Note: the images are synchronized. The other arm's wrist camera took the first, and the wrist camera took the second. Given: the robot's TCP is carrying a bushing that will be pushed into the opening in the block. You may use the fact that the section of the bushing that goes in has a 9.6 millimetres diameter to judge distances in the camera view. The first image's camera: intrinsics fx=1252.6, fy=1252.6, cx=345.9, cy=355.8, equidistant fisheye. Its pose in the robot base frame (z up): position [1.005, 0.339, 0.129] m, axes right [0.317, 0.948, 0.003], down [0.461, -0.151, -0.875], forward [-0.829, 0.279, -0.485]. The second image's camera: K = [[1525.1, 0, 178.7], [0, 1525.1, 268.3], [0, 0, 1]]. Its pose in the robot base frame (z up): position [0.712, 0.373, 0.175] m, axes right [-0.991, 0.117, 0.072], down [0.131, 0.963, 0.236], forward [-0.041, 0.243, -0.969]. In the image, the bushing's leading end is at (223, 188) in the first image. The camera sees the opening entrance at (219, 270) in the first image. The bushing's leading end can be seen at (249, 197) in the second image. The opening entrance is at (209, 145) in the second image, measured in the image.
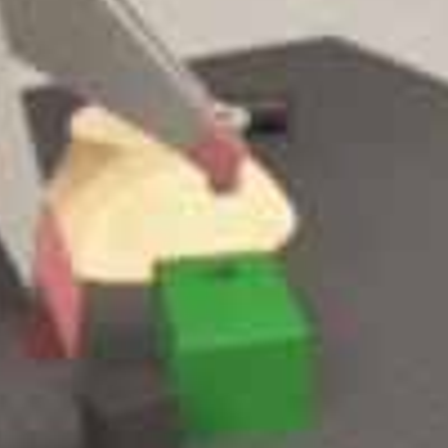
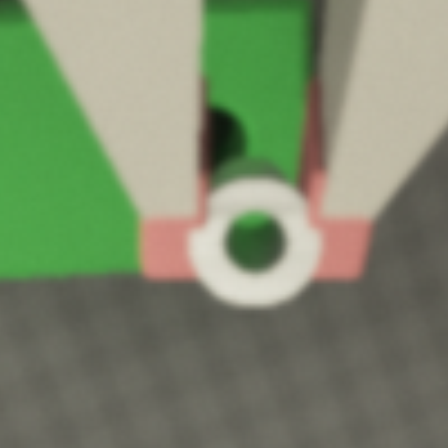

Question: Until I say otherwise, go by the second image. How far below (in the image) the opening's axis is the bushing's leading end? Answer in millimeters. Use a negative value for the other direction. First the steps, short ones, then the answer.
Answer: Tip at (249, 197), opening at (209, 145)
Gap along the axis ≈ 22.9 mm
Pushed straight in, it lands at (228, 163)
Its miss has a component of 18.3 px down in the image
Scale that way ≈ 7.77 px/mm
Offset = 18.3 / 7.77 = 2.4 mm
Answer: 2.4

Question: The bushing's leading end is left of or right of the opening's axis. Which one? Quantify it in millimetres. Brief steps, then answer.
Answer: Tip at (249, 197), opening at (209, 145)
Gap along the axis ≈ 22.9 mm
Pushed straight in, it lands at (228, 163)
Its miss has a component of 19.2 px right
Scale that way ≈ 7.82 px/mm
Offset = 19.2 / 7.82 = 2.5 mm
Answer: right, 2.5 mm

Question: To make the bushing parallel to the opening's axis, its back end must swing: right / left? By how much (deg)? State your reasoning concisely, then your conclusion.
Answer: Tip at (249, 197)
20 mm back along its center line: (254, 239)
If it were straight, that would be at (272, 235)
The difference has a component of 17.4 px left
At about 9.9 px/mm, that's 17.4 / 9.9 = 1.8 mm
Its back end leans asin(1.8 / 20) = 5° that way, so its tip points right
Answer: right, 5 deg
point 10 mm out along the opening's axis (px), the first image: (218, 236)
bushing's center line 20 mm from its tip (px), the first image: (223, 120)
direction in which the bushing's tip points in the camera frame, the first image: [-0.04, 0.83, 0.56]
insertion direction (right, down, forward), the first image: [0.00, 0.87, 0.48]
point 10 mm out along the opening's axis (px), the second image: (216, 158)
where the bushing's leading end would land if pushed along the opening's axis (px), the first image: (227, 265)
